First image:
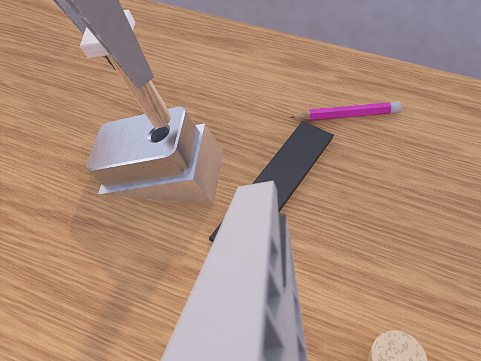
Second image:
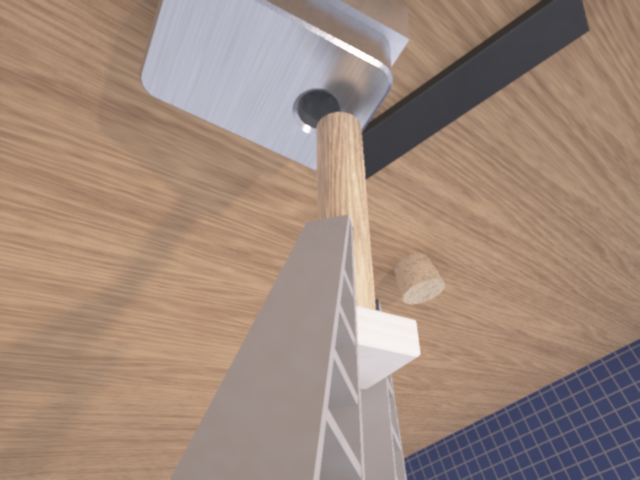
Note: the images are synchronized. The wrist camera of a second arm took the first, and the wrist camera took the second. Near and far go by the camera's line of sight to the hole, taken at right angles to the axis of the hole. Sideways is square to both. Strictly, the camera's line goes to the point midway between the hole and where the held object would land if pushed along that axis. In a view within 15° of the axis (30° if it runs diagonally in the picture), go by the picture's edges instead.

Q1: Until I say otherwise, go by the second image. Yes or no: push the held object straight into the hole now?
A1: No. Swing the held object's tail end 5° to the left and 10° toward the viewer, pivoting on its tip. Shift the held object 7.0 mm to the left. Then guide it straight in.
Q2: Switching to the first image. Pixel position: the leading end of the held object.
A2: [161, 119]
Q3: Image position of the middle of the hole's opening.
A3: [158, 133]
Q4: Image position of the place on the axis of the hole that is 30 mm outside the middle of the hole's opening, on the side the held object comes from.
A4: [135, 101]
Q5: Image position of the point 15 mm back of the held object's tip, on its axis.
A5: [152, 104]
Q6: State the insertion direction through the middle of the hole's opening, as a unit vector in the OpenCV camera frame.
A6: [0.37, 0.59, 0.72]
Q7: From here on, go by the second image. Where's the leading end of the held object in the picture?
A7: [338, 129]
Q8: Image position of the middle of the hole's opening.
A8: [318, 112]
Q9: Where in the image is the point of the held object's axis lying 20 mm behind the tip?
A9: [340, 176]
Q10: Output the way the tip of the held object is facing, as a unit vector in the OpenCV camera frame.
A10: [-0.01, -0.81, 0.59]
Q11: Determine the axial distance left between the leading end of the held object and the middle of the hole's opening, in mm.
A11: 9.1
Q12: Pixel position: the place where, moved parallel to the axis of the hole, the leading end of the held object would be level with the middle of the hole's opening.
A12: [339, 114]
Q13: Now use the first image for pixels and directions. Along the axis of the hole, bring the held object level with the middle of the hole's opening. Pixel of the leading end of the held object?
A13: [167, 128]
